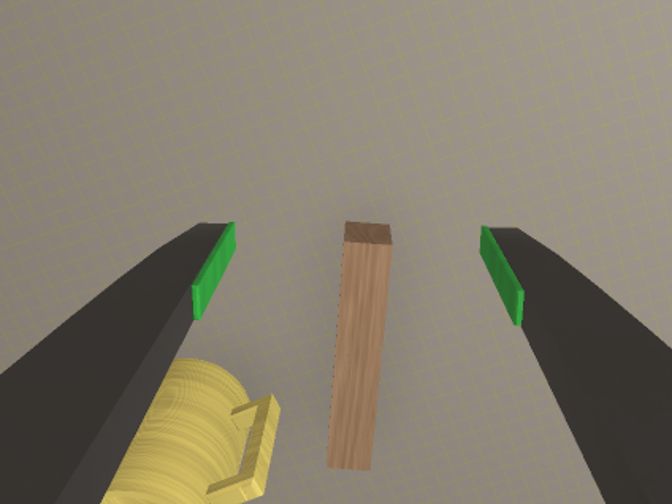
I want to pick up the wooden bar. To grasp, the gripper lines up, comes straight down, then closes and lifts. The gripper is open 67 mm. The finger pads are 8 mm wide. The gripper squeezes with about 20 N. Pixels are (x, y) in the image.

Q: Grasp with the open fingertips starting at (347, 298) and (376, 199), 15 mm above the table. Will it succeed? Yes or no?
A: No
